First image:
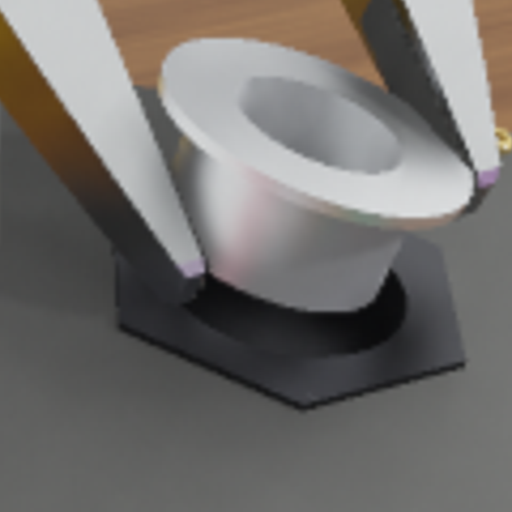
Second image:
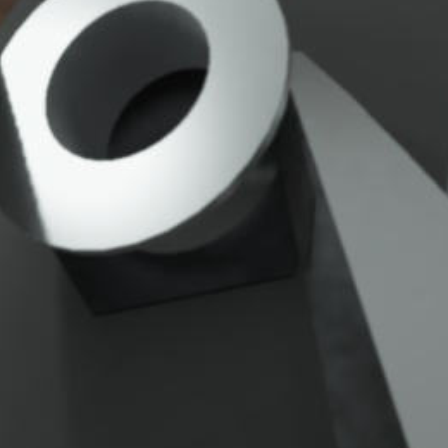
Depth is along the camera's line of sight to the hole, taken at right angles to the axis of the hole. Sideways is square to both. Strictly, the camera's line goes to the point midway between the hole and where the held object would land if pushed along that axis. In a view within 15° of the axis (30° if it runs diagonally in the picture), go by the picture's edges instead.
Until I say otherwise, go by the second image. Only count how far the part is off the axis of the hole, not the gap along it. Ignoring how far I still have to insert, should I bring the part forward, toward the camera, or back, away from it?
I should bring it back.
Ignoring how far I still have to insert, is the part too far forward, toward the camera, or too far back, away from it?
It's too far forward.
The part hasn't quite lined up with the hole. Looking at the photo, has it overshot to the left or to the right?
It has overshot to the right.
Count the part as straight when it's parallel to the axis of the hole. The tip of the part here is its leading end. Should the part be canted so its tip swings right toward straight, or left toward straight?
Left
